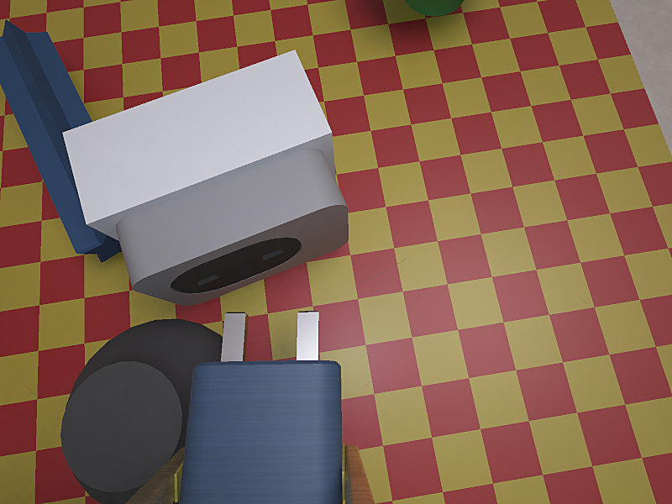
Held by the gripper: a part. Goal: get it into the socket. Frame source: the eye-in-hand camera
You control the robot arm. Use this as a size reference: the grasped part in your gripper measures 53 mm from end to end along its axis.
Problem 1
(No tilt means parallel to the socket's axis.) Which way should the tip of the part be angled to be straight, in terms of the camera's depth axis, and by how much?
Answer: Toward the camera, 2.7°
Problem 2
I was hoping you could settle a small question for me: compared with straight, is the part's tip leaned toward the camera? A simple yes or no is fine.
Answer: No
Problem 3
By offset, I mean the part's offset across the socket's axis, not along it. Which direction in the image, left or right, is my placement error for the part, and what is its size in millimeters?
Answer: Right, 4.9 mm
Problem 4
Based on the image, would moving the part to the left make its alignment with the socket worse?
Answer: No
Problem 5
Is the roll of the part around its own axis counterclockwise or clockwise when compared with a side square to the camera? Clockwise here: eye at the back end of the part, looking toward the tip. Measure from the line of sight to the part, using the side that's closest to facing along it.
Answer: Counterclockwise
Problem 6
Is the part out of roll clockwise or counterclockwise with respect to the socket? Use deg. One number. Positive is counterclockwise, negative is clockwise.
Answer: -1.7
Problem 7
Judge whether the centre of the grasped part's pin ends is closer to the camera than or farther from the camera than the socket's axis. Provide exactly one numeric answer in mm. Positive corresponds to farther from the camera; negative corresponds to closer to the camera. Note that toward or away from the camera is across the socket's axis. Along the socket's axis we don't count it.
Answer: -1.1
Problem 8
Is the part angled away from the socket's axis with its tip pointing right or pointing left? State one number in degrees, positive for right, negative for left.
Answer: 21.8
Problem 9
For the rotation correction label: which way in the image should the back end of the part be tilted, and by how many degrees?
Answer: Right, 21.8°
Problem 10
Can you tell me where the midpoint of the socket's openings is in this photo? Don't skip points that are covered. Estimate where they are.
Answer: x=239, y=267
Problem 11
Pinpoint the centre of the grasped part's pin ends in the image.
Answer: x=272, y=312
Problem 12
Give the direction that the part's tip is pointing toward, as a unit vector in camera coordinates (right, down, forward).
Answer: [-0.01, -0.94, 0.35]
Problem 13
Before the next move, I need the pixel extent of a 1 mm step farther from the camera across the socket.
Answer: 0.9
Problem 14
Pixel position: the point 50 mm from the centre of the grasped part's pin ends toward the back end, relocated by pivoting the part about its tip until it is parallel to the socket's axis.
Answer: x=333, y=480
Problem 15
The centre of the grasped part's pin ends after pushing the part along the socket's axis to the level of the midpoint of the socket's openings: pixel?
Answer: x=254, y=261
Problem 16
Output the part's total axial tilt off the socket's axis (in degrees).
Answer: 21.9°
